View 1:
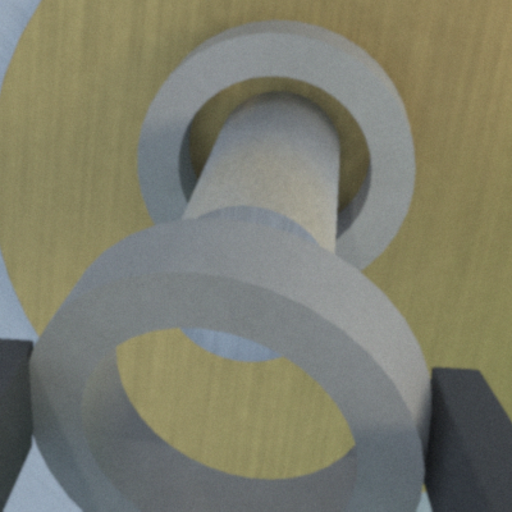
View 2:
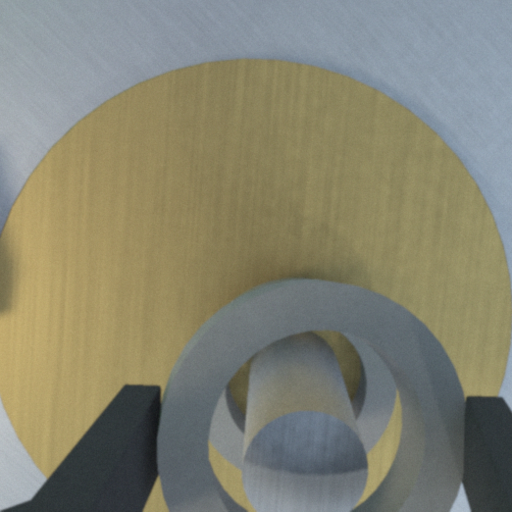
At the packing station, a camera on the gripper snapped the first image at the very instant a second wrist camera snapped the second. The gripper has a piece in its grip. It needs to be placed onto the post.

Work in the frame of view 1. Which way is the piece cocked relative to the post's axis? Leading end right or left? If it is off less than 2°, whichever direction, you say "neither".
right

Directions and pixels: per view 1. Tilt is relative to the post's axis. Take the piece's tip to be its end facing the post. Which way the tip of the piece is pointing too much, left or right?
It points too much to the right.

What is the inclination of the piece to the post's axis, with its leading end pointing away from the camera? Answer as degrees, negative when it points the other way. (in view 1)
-10

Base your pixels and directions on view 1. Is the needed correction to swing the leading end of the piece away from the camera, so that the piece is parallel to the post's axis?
yes

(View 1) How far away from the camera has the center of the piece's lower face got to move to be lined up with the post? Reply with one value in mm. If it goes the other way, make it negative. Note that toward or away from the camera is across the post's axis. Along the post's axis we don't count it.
-10.3

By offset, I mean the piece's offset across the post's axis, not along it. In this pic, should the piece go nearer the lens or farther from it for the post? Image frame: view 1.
Nearer

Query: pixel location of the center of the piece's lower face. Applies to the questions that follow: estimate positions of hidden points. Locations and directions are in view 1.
(240, 380)

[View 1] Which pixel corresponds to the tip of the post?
(246, 285)

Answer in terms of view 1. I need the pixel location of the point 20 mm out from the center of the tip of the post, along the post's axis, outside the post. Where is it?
(225, 372)

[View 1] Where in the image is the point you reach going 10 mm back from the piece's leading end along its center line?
(217, 437)

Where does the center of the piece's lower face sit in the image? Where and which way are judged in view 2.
(306, 423)

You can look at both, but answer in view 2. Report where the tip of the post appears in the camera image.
(305, 471)

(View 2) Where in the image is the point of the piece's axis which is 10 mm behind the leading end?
(318, 439)

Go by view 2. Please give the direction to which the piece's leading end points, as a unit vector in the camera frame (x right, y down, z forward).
[-0.21, 0.03, 0.98]

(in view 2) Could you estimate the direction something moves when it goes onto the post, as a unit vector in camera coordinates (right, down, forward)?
[-0.08, -0.12, 0.99]

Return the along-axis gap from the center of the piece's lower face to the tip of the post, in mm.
4.9 mm

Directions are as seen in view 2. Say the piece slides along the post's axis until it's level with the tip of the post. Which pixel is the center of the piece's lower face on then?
(304, 412)

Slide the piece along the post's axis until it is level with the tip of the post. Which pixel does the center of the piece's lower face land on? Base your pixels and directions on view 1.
(244, 359)
